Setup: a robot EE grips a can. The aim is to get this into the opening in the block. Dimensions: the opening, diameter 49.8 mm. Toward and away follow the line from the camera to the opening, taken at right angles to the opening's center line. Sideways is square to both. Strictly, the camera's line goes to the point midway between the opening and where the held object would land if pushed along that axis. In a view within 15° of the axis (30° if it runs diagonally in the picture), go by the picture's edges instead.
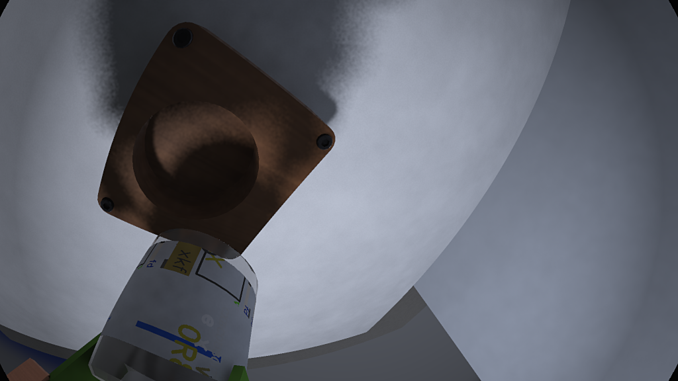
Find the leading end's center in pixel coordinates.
(203, 271)

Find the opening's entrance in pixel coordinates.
(194, 168)

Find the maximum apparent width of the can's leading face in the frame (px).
104 px

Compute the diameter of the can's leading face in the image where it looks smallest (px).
60 px

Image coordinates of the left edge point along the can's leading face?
(158, 254)

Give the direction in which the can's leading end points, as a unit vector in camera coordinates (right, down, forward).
[-0.10, -0.48, 0.87]

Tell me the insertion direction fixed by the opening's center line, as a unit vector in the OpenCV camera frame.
[-0.40, -0.57, 0.71]

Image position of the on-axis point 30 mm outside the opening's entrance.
(186, 225)

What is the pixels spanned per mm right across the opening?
2.6

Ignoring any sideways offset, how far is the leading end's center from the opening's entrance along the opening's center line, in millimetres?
16.7 mm

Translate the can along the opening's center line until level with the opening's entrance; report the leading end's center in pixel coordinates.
(202, 242)

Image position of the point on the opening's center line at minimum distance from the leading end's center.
(189, 195)

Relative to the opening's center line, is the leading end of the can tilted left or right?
right

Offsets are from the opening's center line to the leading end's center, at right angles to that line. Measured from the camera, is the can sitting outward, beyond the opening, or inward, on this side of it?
Outward

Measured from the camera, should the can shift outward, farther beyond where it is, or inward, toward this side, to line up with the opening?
Inward

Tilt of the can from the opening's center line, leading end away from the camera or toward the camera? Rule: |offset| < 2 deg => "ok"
ok

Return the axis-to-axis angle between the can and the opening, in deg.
20.2 deg
